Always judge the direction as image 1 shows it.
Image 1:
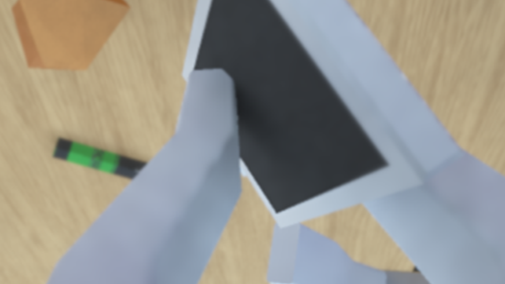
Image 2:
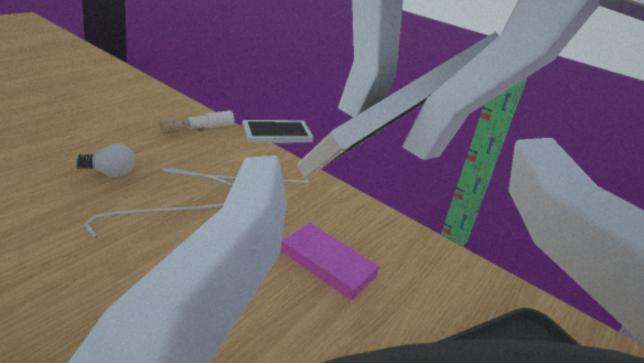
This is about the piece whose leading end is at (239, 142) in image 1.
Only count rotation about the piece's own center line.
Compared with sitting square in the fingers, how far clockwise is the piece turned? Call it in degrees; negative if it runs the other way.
-30

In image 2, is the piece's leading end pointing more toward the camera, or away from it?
Toward

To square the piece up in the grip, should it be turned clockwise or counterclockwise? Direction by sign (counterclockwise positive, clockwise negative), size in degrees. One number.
-30

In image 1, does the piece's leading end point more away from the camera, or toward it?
Away
